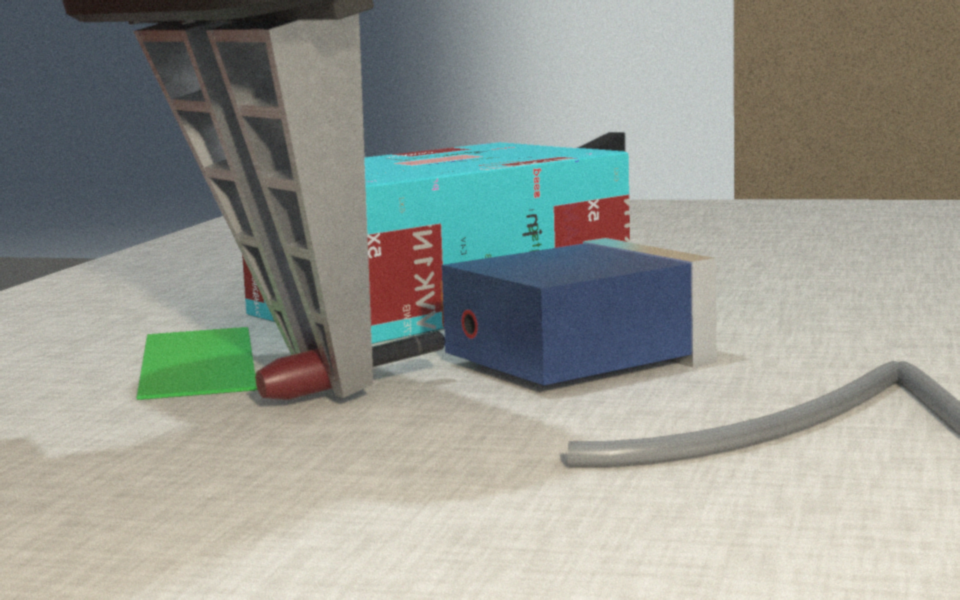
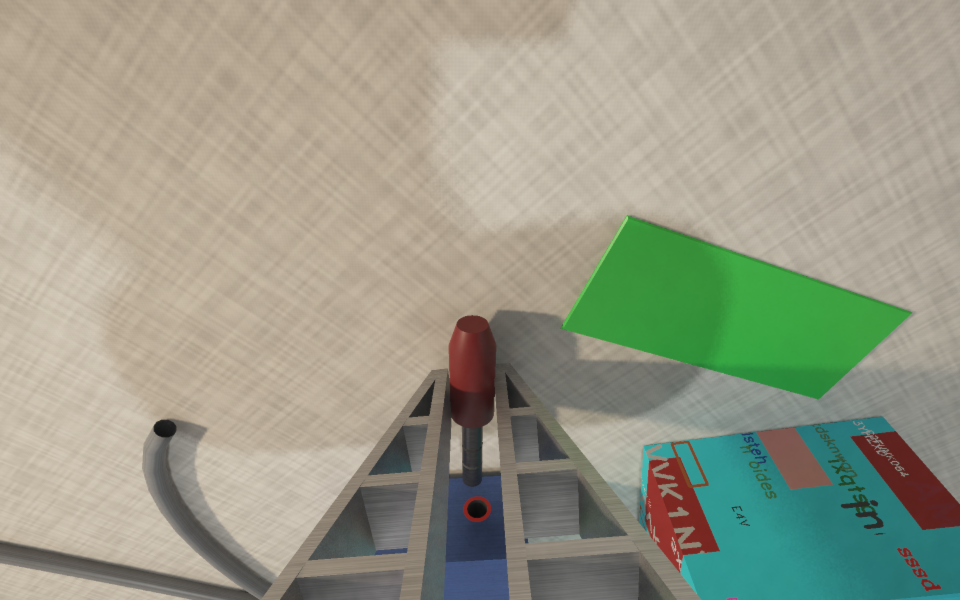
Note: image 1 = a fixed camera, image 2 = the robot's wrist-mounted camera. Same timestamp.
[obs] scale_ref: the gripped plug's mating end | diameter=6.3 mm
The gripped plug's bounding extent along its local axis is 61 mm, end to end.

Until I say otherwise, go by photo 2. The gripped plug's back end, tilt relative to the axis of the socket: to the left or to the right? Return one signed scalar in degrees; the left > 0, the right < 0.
-3.7
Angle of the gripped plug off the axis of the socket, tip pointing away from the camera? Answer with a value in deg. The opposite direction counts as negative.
-4.1
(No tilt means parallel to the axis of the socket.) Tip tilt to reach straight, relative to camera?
4.1° away from the camera.
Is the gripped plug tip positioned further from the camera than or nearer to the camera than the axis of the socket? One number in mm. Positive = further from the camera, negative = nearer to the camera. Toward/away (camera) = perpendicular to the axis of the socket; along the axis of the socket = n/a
3.2
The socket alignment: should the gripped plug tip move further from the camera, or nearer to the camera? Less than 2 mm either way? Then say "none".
Nearer
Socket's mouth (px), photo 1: [469, 324]
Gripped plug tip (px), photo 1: [441, 339]
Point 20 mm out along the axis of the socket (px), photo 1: [415, 333]
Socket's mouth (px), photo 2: [477, 508]
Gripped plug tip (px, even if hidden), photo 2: [472, 480]
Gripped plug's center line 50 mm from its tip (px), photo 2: [472, 357]
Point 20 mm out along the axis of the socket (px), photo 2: [473, 472]
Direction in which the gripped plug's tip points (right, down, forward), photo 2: [0.00, 0.85, 0.53]
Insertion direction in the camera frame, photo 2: [0.06, 0.80, 0.60]
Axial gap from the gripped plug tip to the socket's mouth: 11.1 mm
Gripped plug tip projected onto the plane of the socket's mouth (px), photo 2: [474, 500]
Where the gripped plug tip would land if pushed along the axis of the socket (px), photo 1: [471, 334]
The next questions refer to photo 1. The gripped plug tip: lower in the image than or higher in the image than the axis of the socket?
Lower
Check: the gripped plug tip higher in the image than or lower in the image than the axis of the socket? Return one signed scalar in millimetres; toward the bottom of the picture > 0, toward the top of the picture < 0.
3.3
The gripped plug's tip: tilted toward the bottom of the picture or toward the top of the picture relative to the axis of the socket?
Up
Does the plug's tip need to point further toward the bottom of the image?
Yes
